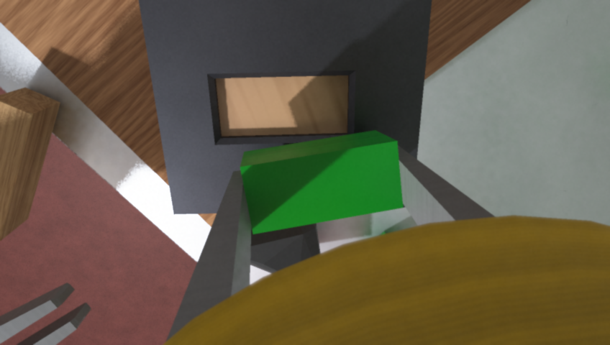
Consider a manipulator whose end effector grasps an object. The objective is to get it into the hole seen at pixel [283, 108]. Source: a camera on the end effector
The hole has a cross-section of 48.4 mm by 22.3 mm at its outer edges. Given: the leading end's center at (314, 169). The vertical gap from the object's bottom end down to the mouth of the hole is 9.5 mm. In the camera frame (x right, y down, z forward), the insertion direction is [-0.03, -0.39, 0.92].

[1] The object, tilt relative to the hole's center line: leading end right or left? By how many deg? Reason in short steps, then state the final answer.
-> Leading end at (314, 169)
20 mm back along its center line: (322, 183)
If it were straight, that would be at (317, 193)
The difference has a component of 4.7 px right
At about 3.15 px/mm, that's 4.7 / 3.15 = 1.5 mm
Its back end leans asin(1.5 / 20) = 4° that way, so its leading end points left
Answer: left, 4°

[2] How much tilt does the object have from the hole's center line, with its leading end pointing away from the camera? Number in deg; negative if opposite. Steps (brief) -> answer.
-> Leading end at (314, 169)
20 mm back along its center line: (322, 183)
If it were straight, that would be at (317, 193)
The difference has a component of 8.5 px closer to the camera
At about 2.87 px/mm, that's 8.5 / 2.87 = 3.0 mm
Its back end leans asin(3.0 / 20) = 9° that way, so its leading end points farther from the camera
Answer: 9

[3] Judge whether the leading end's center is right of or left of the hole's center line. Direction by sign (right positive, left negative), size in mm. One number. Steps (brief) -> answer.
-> Leading end at (314, 169), hole at (283, 108)
Gap along the axis ≈ 9.5 mm
Pushed straight in, it lands at (313, 160)
Its miss has a component of 27.1 px right
Scale that way ≈ 2.67 px/mm
Offset = 27.1 / 2.67 = 10.1 mm
Answer: 10.1

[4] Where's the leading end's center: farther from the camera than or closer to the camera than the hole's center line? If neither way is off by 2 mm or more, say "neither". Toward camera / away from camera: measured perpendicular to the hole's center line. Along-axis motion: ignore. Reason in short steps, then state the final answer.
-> Leading end at (314, 169), hole at (283, 108)
Gap along the axis ≈ 9.5 mm
Pushed straight in, it lands at (313, 160)
Its miss has a component of 53.3 px farther from the camera
Scale that way ≈ 2.56 px/mm
Offset = 53.3 / 2.56 = 20.8 mm
Answer: farther

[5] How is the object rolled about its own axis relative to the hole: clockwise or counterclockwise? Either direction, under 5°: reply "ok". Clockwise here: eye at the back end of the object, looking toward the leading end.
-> counterclockwise

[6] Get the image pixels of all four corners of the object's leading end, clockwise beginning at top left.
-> (243, 151), (375, 130), (381, 186), (254, 208)

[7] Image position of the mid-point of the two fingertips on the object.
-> (317, 174)

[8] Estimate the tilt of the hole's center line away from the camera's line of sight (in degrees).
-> 13°

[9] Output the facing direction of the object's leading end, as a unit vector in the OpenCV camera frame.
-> [-0.10, -0.24, 0.97]

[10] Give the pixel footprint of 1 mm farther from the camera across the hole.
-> 2.7
